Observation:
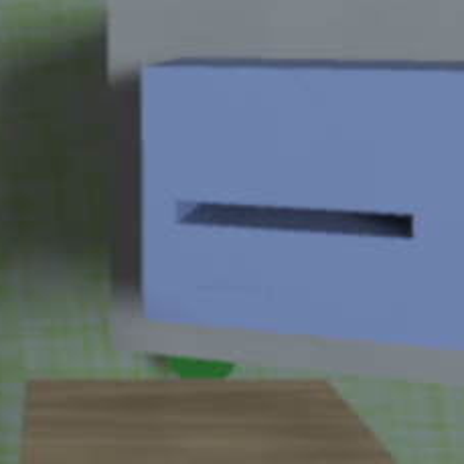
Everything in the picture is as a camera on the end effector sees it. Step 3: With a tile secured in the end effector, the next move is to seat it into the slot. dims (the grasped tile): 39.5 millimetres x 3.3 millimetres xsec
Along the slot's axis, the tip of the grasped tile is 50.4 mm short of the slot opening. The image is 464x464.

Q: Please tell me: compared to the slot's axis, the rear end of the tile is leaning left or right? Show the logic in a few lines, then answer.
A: Tip at (175, 391)
20 mm back along its center line: (195, 443)
If it were straight, that would be at (133, 449)
The difference has a component of 59.5 px right
At about 8.63 px/mm, that's 59.5 / 8.63 = 6.9 mm
Its rear end leans asin(6.9 / 20) = 20° that way, so its tip points left
Answer: Right

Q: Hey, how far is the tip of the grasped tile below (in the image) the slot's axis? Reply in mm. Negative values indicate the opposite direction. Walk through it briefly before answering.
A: Tip at (175, 391), slot at (290, 219)
Gap along the axis ≈ 50.4 mm
Pushed straight in, it lands at (245, 295)
Its miss has a component of 79.9 px toward the bottom of the picture
Scale that way ≈ 5.83 px/mm
Offset = 79.9 / 5.83 = 13.7 mm
Answer: +13.7

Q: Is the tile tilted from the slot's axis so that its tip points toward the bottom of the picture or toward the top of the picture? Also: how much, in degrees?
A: 3° down
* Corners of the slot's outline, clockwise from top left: (175, 200), (413, 214), (413, 239), (175, 223)
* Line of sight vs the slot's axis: 14°
